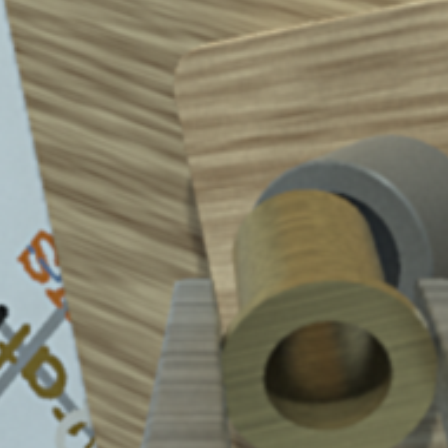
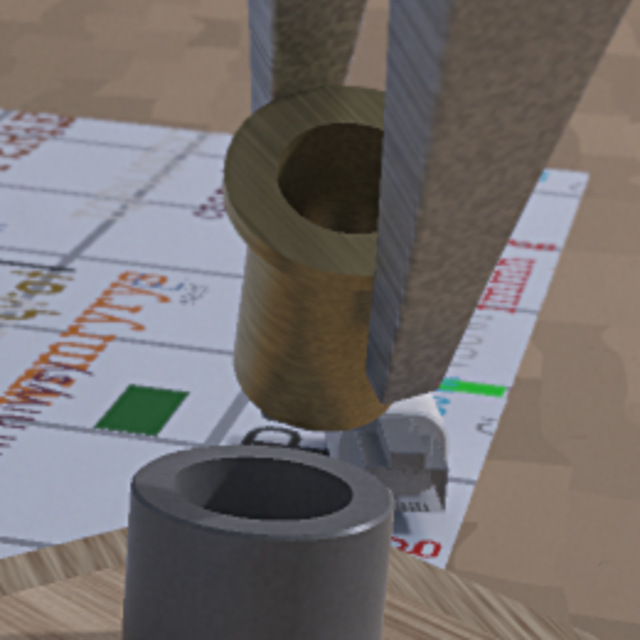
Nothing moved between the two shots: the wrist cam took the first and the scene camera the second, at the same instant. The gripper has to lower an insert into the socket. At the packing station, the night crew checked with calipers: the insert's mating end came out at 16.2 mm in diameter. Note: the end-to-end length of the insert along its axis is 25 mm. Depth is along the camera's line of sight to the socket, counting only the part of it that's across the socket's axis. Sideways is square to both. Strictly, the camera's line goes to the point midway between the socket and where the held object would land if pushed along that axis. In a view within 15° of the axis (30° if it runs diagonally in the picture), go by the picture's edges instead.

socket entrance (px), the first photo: (334, 261)
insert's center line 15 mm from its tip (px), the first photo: (316, 321)
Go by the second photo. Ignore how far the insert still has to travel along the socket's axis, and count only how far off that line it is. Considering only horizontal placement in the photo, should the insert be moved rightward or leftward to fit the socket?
It should be moved leftward.
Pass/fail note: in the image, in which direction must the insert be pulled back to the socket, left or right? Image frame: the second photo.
Left
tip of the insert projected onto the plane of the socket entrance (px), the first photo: (347, 229)
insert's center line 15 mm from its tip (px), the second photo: (337, 257)
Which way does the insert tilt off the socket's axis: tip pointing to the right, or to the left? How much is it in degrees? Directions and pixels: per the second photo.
3° left
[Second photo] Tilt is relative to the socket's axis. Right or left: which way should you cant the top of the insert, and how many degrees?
Left, 3 degrees
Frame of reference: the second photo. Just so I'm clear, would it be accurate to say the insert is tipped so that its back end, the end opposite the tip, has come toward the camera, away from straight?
Yes
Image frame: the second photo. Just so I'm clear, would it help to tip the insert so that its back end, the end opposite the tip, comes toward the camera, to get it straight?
No
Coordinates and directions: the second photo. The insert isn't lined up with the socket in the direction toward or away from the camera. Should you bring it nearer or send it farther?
Nearer
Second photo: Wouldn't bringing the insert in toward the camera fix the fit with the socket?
Yes
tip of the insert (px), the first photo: (302, 252)
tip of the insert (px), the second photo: (319, 363)
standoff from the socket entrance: 12 mm
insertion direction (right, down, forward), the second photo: [-0.06, 0.94, 0.34]
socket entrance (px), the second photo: (262, 487)
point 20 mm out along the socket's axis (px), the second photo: (278, 284)
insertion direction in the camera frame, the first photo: [0.52, -0.13, 0.85]
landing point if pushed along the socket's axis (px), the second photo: (308, 488)
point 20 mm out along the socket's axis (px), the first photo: (260, 301)
